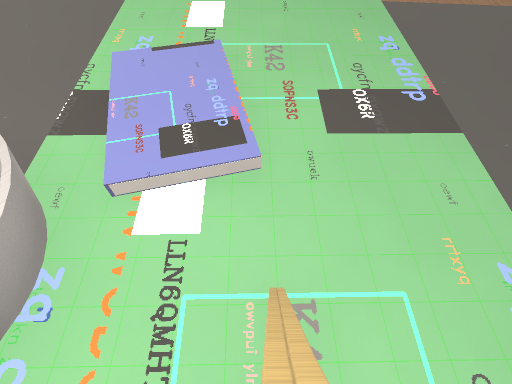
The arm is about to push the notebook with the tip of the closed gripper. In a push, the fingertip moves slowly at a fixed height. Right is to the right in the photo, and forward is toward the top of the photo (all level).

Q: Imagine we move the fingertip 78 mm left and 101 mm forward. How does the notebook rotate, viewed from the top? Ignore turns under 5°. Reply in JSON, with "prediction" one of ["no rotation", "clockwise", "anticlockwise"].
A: {"prediction": "clockwise"}
